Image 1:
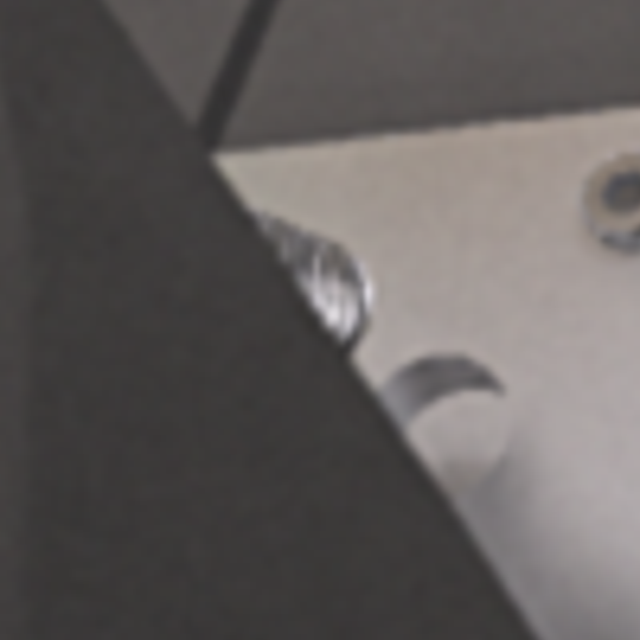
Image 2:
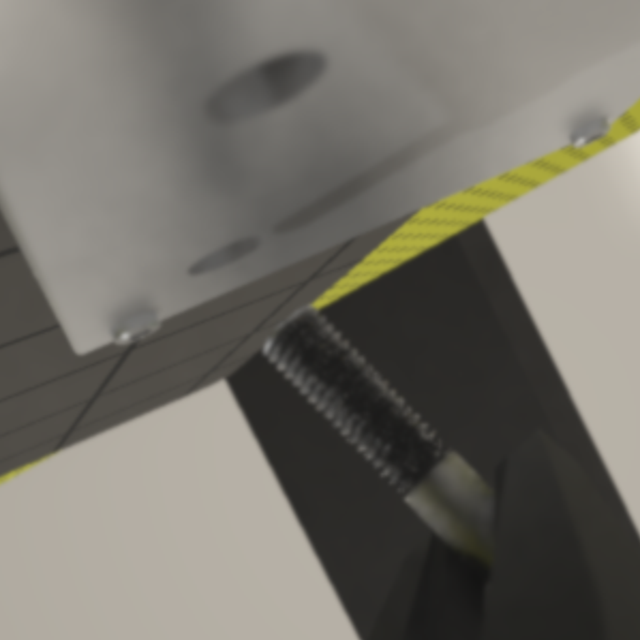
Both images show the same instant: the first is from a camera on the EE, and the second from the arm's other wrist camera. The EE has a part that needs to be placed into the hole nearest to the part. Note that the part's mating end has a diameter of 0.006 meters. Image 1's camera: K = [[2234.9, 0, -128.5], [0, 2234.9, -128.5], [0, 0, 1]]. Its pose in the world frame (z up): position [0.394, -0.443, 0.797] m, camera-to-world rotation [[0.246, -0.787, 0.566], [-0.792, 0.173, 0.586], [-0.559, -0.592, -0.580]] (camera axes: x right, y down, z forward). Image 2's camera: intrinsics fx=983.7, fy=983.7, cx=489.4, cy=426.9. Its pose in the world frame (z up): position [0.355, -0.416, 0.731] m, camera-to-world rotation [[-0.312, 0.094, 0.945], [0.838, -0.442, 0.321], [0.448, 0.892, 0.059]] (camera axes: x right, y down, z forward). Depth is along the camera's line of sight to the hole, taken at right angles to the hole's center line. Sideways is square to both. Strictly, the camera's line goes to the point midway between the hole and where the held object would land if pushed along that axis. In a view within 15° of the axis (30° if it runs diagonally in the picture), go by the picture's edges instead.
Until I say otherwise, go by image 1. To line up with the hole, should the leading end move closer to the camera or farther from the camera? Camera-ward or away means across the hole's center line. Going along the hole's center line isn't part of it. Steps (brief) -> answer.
Image 1: leading end at (323, 313), hole at (433, 426)
Image 2: leading end at (287, 328), hole at (226, 255)
Let g be the gap along the axis, d the offset away from image 1's camera, and s the offset to the right in image 1
s ≈ -0.2 mm
In image 1 it looks 6.3 mm out along the axis: 0.57 g + 0.82 d = 6.3
In image 2 it looks 7.5 mm out along the axis: 0.98 g + 0.17 d + 0.12 s = 7.5
Solving: g = 7.2 mm, d = 2.7 mm
So: closer
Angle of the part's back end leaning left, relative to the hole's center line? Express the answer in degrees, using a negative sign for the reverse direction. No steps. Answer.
18
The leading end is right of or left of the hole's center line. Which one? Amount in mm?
left, 0.2 mm
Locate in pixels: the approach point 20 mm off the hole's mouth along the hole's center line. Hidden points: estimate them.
(217, 191)
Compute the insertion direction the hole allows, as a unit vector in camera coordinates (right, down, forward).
[0.56, 0.59, 0.58]
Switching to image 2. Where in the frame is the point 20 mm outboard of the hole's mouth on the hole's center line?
(338, 472)
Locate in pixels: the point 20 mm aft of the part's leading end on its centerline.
(451, 498)
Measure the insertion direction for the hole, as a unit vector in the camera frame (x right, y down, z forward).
[-0.45, -0.89, -0.06]
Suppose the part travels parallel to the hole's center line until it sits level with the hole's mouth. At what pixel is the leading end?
(248, 251)
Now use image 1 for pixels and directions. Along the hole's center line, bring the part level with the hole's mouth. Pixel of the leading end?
(394, 390)
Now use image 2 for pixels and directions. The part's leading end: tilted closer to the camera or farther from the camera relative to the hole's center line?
farther
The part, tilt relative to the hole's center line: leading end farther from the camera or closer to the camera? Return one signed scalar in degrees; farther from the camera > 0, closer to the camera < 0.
7
